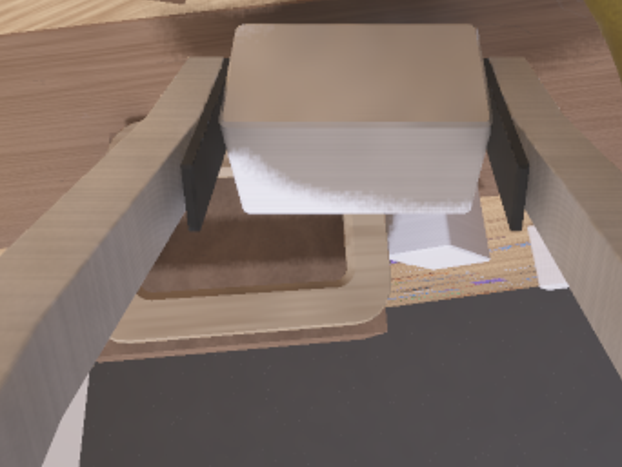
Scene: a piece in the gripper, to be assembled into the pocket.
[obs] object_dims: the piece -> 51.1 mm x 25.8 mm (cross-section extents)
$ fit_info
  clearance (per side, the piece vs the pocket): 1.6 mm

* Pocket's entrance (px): (248, 227)
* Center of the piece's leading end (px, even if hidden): (357, 163)
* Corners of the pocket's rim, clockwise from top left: (148, 176), (342, 171), (349, 278), (138, 292)
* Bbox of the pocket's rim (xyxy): [138, 171, 349, 292]

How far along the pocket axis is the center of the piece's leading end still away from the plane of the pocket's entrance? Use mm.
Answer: Can't tell exactly from nearly end-on: about 33 to 53 mm. A look from the side would help.
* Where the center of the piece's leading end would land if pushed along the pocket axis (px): (329, 201)

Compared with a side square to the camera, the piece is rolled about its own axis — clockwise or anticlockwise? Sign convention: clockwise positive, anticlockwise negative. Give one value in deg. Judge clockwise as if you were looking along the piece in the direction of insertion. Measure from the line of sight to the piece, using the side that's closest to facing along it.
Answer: 1

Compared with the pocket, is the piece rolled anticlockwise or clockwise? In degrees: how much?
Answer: 7° clockwise

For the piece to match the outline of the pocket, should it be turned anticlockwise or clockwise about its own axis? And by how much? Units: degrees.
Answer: 7° anticlockwise

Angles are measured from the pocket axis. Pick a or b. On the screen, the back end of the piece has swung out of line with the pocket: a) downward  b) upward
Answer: b

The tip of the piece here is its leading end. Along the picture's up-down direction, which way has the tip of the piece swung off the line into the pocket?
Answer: Downward

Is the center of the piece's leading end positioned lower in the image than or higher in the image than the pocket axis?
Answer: Higher

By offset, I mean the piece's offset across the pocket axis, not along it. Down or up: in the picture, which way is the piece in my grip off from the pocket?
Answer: up

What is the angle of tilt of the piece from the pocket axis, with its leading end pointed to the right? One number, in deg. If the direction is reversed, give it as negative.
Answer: 12

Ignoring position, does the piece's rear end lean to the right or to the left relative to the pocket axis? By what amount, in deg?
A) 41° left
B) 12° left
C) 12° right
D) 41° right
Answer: B
